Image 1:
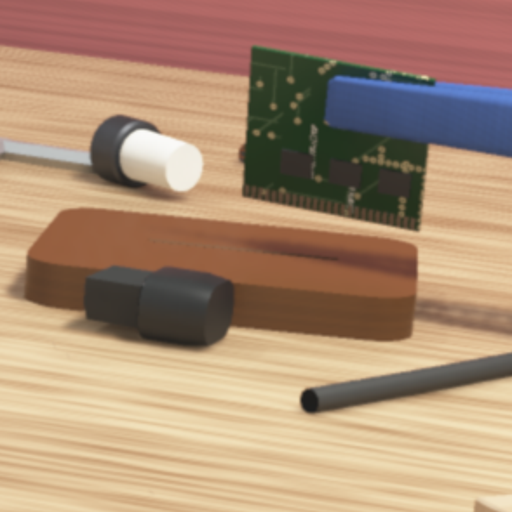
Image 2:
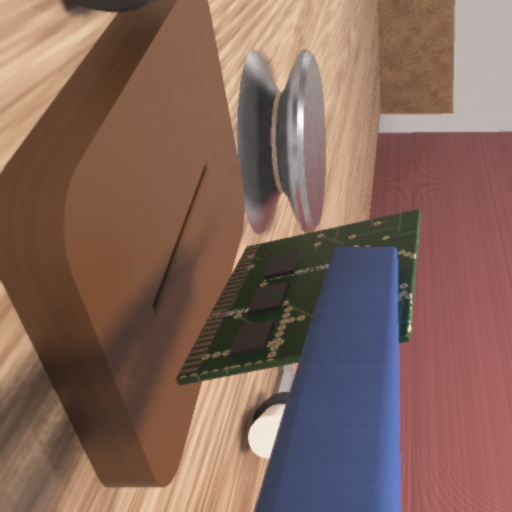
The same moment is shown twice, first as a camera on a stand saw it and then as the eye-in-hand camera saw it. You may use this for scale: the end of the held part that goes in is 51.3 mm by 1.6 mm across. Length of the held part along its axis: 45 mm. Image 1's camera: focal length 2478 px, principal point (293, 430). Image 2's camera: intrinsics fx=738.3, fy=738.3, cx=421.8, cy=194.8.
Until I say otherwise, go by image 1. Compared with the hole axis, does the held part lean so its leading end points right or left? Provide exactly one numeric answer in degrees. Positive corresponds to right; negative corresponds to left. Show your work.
Leading end at (330, 213)
30 mm back along its center line: (338, 113)
If it were straight, that would be at (341, 106)
The difference has a component of 2.1 px left
At about 3.68 px/mm, that's 2.1 / 3.68 = 0.6 mm
Its back end leans asin(0.6 / 30) = 1° that way, so its leading end points right
Final answer: 1
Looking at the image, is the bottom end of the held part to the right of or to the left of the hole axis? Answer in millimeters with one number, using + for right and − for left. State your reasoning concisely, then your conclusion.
Leading end at (330, 213), hole at (243, 249)
Gap along the axis ≈ 12.1 mm
Pushed straight in, it lands at (326, 256)
Its miss has a component of 83.2 px right
Scale that way ≈ 3.61 px/mm
Offset = 83.2 / 3.61 = 23.0 mm
Final answer: 23.0
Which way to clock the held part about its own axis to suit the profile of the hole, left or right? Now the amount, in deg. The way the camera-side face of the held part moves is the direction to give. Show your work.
Across its leading end, its midline runs from (244, 196) to (417, 231)
Matched to the hole, that would run from (240, 205) to (420, 222)
So it's rolled about 14° left
Final answer: right, 14 degrees
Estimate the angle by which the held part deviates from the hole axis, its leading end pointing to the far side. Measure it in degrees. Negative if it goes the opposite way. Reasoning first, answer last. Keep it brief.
If it were straight, the held part would be seen about 80° from end-on
It's seen about 65° from end-on
Its back end leans 80 - 65 = 15° to the near side, so its leading end points to the far side
Final answer: 15
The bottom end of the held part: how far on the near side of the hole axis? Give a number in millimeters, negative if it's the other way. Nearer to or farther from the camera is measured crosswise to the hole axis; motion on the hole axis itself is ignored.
-1.5
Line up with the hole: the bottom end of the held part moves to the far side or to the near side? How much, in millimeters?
near side, 1.5 mm
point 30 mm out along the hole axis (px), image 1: (252, 142)
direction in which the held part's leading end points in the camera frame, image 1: [-0.07, 0.86, 0.50]
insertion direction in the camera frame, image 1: [-0.09, 0.96, 0.26]
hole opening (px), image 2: (184, 229)
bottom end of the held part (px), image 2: (216, 306)
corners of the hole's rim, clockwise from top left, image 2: (206, 162), (208, 169), (155, 313), (153, 305)
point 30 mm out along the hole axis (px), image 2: (309, 228)
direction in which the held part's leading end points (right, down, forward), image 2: [-0.97, 0.21, 0.14]
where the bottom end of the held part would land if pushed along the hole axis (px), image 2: (161, 306)
